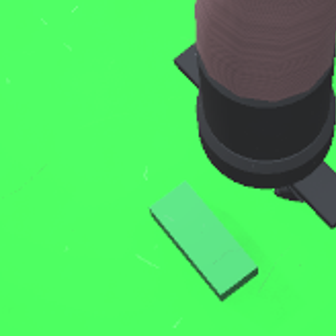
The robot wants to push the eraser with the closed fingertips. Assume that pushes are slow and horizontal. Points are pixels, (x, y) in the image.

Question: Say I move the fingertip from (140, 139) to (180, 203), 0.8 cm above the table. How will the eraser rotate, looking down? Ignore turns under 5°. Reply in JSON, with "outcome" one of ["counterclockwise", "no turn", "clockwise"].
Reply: {"outcome": "no turn"}
